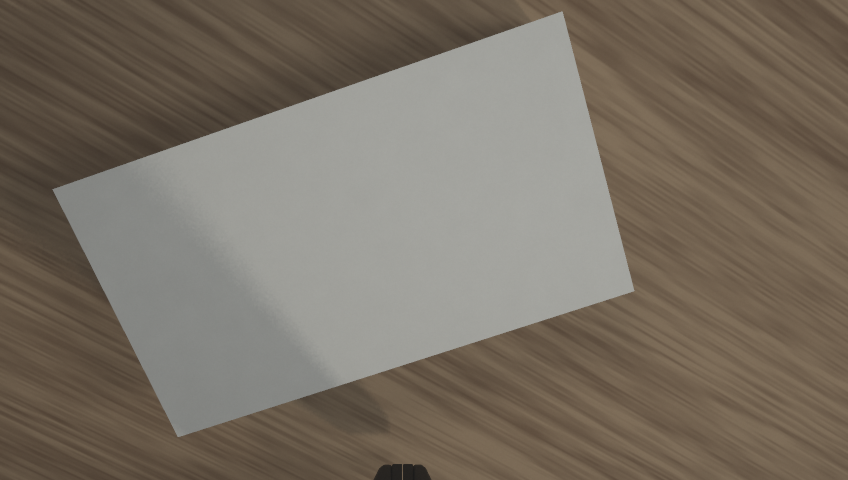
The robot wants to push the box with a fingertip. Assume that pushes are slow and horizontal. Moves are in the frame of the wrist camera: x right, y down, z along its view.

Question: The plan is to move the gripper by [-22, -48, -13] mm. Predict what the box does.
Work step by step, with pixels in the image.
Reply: The push goes from [402, 472] to [296, 274].
In the image, it goes mostly up.
The center of mass is at [359, 227]. Projected to the push's height, it's at [360, 222].
The push's line passes left of the center of mass.
Pushing up, left of the center of mass, turns it clockwise.
Answer: It slides, and turns clockwise by about 25° (seen from above).
